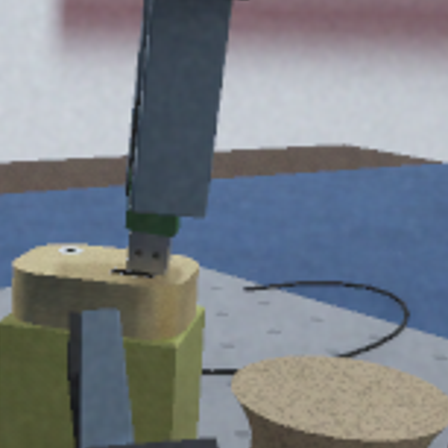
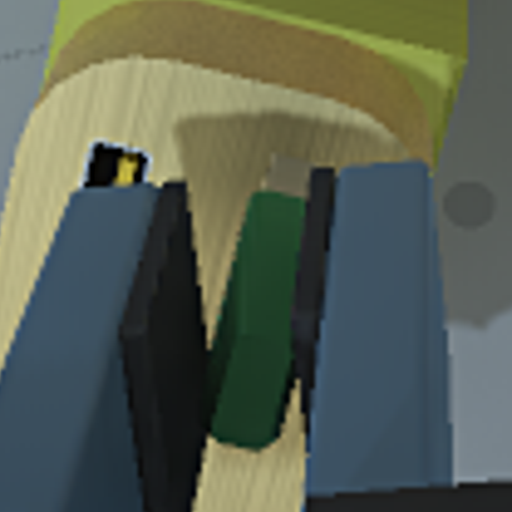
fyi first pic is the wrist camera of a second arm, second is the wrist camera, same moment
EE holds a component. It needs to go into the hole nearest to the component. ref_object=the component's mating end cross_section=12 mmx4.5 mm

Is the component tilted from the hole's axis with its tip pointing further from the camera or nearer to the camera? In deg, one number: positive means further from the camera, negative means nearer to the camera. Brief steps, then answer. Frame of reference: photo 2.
Tip at (280, 215)
30 mm back along its center line: (256, 361)
If it were straight, that would be at (250, 381)
The difference has a component of 20.4 px nearer to the camera
At about 10.85 px/mm, that's 20.4 / 10.85 = 1.9 mm
Its rear end leans asin(1.9 / 30) = 4° that way, so its tip points further from the camera
So: +4
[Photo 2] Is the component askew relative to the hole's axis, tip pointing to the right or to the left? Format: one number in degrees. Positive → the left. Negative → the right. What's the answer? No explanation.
0
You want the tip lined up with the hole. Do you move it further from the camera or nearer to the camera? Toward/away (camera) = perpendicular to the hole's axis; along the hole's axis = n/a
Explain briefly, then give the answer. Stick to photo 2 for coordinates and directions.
Photo 2: tip at (280, 215), hole at (294, 252)
Photo 1: tip at (147, 271), hole at (132, 273)
Let g be the gap along the axis, d the offset away from photo 2's camera, and s the offset to the right in photo 2
s ≈ -1.9 mm
In photo 2 it looks -3.2 mm out along the axis: 0.46 g + 0.89 d + 0.01 s = -3.2
In photo 1 it looks 0.8 mm out along the axis: 0.96 g + 0.05 d - 0.26 s = 0.8
Solving: g = 0.5 mm, d = -3.8 mm
So: further
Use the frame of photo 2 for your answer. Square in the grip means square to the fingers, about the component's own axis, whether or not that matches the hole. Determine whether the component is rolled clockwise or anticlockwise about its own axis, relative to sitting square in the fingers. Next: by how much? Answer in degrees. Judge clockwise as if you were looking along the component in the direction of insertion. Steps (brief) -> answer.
Across its tip, its midline runs from (256, 209) to (303, 221)
Square in the fingers, that would run from (256, 217) to (304, 213)
So it's rolled about 20° clockwise
So: 20° clockwise
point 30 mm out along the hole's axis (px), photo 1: (137, 170)
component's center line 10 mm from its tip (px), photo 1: (151, 237)
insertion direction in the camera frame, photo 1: [-0.03, 0.97, 0.24]
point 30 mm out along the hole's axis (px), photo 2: (266, 422)
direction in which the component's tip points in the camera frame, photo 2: [0.00, -0.30, 0.95]
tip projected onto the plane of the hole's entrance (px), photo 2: (280, 212)
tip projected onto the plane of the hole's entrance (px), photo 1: (147, 272)
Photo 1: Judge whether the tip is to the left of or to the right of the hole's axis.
right
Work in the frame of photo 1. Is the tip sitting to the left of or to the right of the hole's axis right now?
right
